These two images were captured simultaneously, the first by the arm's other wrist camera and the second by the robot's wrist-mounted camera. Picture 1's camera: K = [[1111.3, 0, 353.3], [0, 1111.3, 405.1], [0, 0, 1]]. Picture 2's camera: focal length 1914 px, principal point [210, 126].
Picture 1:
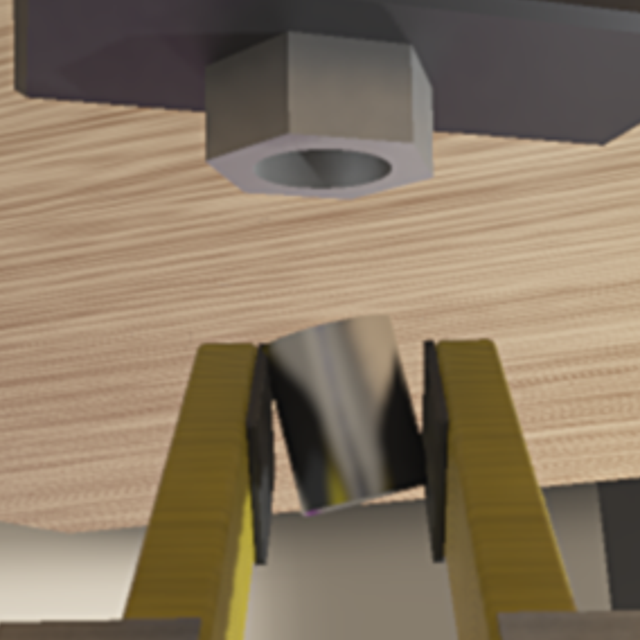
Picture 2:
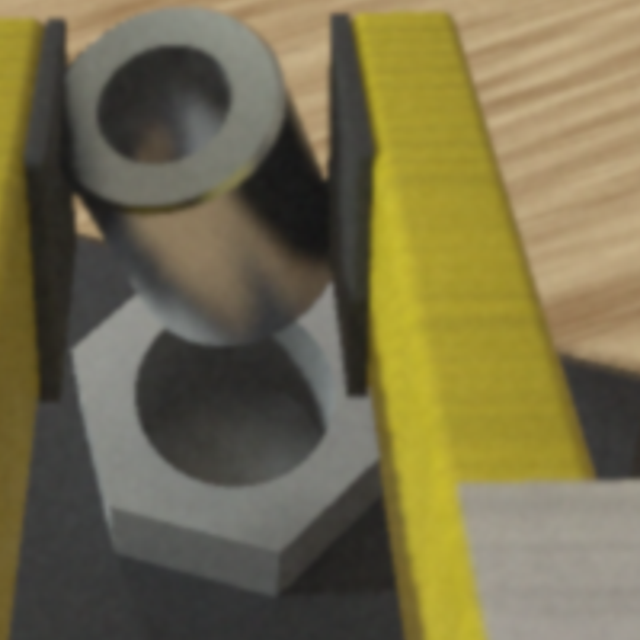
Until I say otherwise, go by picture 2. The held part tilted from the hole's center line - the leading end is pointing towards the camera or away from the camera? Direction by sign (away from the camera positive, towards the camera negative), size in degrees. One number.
0
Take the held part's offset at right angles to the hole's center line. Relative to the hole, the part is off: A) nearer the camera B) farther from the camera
B
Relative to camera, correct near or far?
Near
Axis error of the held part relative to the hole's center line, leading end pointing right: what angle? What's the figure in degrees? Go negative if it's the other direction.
+13
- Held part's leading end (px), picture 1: [325, 333]
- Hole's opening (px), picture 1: [322, 170]
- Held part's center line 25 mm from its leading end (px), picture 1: [367, 496]
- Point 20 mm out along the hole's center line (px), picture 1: [324, 304]
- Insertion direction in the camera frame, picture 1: [-0.02, -1.00, 0.08]
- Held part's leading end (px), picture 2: [235, 246]
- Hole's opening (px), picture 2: [234, 392]
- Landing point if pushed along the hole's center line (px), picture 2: [234, 353]
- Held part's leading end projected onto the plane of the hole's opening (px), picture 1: [323, 178]
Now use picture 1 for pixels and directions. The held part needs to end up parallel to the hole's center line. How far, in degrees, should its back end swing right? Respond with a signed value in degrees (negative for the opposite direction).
-14
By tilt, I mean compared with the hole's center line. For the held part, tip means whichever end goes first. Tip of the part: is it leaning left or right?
Left.
